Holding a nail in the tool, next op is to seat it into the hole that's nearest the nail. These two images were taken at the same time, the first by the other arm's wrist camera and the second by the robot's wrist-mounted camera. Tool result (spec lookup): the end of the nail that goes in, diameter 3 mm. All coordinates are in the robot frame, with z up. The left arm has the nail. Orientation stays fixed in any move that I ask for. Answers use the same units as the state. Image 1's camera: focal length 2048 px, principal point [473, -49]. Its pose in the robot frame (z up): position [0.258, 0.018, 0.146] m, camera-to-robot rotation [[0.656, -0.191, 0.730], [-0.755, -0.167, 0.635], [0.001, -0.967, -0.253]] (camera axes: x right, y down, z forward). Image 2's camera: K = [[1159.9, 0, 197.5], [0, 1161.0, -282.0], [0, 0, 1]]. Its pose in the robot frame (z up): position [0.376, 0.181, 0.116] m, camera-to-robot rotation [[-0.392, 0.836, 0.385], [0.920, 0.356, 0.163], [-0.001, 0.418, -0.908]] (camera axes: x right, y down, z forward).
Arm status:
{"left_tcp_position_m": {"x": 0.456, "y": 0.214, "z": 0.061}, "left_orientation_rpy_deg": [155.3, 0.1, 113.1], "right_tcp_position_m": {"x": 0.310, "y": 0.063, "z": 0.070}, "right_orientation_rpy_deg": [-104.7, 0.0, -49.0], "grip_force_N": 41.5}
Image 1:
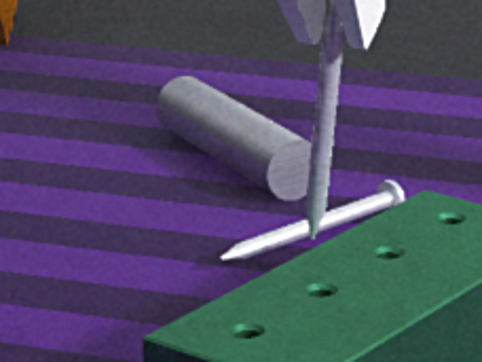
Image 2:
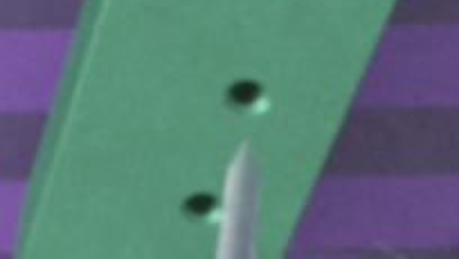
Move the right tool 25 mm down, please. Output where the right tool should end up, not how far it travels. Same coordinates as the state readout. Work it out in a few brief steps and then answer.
Now at {"x": 0.310, "y": 0.063, "z": 0.070}
Move by {"x": 0.000, "y": 0.000, "z": -0.025}
x: 0.310 + 0.000 = 0.310
y: 0.063 + 0.000 = 0.063
z: 0.070 - 0.025 = 0.045
=> {"x": 0.310, "y": 0.063, "z": 0.045}
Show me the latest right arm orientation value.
[-104.7, 0.0, -49.0]
